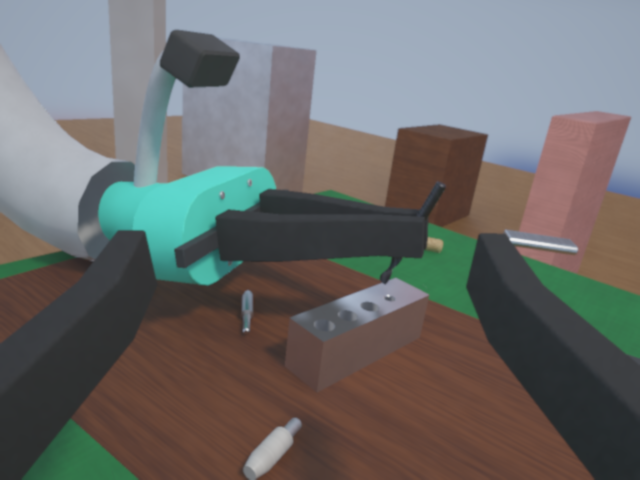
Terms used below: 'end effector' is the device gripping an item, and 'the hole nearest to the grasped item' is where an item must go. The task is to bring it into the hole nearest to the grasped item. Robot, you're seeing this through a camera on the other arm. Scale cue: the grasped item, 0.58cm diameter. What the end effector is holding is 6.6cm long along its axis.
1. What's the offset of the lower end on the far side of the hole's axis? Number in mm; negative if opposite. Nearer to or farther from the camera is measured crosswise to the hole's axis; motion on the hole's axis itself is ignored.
1
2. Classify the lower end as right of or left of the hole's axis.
left
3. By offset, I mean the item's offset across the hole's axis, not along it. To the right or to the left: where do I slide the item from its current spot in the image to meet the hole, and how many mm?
To the right, 6 mm
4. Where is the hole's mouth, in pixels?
[389, 298]
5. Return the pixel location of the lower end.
[382, 281]
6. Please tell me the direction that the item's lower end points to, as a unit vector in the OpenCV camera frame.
[-0.42, 0.81, 0.42]
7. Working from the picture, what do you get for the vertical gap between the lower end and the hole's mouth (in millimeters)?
9
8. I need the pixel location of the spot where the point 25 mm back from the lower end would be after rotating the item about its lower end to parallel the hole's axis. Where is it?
[389, 242]
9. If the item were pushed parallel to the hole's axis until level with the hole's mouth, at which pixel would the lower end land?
[379, 295]
